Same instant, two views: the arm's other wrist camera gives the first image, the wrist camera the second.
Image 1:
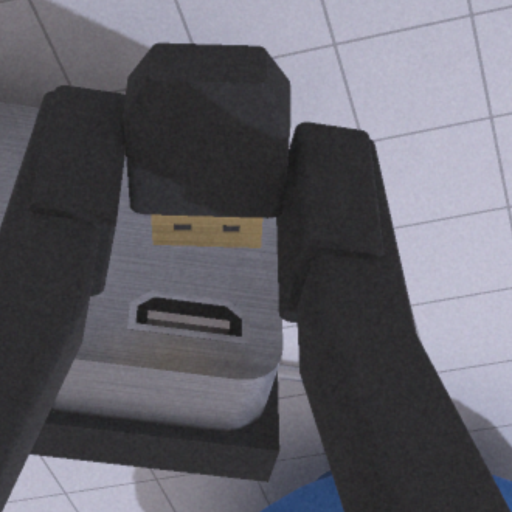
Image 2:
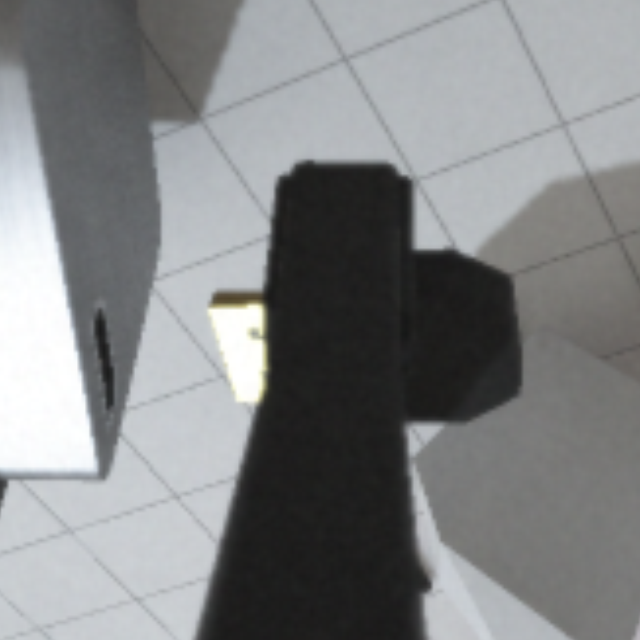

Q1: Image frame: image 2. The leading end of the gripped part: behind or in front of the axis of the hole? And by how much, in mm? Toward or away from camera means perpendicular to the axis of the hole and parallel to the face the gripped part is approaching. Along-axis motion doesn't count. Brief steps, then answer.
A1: Image 2: leading end at x=226, y=341, hole at x=104, y=359
Image 1: leading end at x=207, y=233, hole at x=189, y=315
Let g be the gap along the axis, d the offset away from image 2's camera, and s the offset downward in image 2
s ≈ -2.2 mm
In image 2 it looks 13.1 mm out along the axis: 0.98 g + 0.2 d = 13.1
In image 1 it looks -0.4 mm across the axis (right is positive): 0.57 d + 0.82 s = -0.4
Solving: g = 12.9 mm, d = 2.5 mm
Answer: 2.5 mm behind

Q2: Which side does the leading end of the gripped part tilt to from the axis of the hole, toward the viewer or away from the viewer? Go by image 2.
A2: away

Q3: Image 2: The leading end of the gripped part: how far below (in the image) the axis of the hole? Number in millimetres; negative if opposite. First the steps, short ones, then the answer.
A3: Leading end at x=226, y=341, hole at x=104, y=359
Gap along the axis ≈ 12.9 mm
Pushed straight in, it lands at x=110, y=339
Its miss has a component of 20.0 px toward the top of the picture
Scale that way ≈ 9.16 px/mm
Offset = 20.0 / 9.16 = 2.2 mm
Answer: -2.2

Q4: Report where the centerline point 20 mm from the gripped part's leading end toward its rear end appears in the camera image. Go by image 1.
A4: x=207, y=133

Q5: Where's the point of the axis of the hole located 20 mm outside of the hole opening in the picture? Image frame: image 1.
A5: x=216, y=213

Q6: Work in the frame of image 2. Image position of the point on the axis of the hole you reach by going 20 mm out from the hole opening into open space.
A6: x=289, y=362

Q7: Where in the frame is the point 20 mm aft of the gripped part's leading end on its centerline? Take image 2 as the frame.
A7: x=405, y=338

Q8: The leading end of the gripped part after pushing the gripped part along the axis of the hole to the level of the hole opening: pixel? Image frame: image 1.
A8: x=191, y=297
